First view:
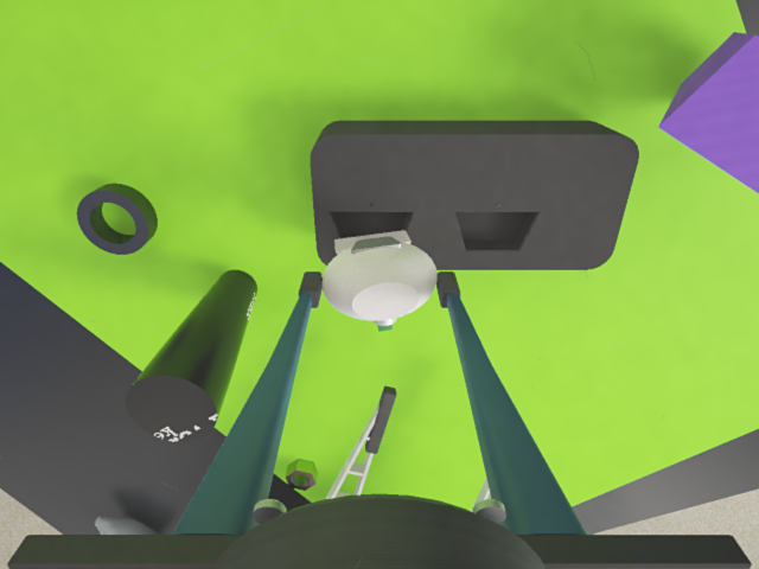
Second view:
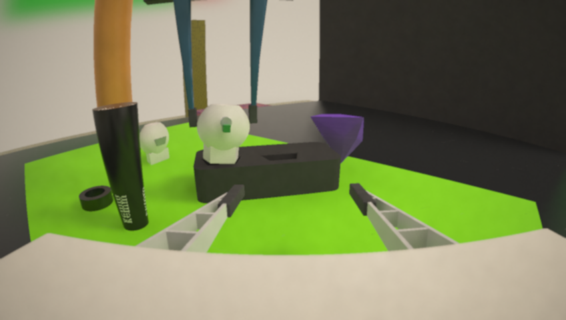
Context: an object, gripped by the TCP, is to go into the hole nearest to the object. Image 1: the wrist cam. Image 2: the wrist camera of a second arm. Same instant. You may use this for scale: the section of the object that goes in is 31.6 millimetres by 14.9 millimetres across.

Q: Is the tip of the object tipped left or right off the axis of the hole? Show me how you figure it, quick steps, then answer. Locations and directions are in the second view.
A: Tip at [221, 161]
30 mm back along its center line: [223, 127]
If it were straight, that would be at [219, 127]
The difference has a component of 4.1 px right
At about 1.17 px/mm, that's 4.1 / 1.17 = 3.5 mm
Its back end leans asin(3.5 / 30) = 7° that way, so its tip points left
=> left

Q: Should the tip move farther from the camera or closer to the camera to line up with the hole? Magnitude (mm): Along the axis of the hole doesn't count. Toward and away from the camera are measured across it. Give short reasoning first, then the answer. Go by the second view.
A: The second view: tip at [221, 161], hole at [221, 160]
The first view: tip at [371, 249], hole at [371, 232]
Let g be the gap along the axis, d the offset away from the second view's camera, and s the offset to the right in the second view
s ≈ -0.1 mm
In the second view it looks -0.3 mm out along the axis: 0.95 g + 0.32 d = -0.3
In the first view it looks 7.9 mm out along the axis: 0.39 g - 0.92 d - 0.04 s = 7.9
Solving: g = 2.3 mm, d = -7.6 mm
=> farther, 7.6 mm

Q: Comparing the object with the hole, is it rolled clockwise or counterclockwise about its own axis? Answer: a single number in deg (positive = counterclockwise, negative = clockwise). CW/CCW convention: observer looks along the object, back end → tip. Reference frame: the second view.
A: 5

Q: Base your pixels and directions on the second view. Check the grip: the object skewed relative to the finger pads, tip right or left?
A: left

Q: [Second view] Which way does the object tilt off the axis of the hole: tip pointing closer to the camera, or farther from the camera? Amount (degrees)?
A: closer, 3 degrees
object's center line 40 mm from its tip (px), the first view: [382, 289]
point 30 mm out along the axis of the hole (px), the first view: [370, 262]
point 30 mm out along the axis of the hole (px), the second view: [219, 128]
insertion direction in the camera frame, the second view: [0.00, 0.95, 0.32]
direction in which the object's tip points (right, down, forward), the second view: [-0.10, 0.96, 0.25]
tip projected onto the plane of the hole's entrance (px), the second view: [221, 163]
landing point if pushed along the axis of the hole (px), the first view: [371, 247]
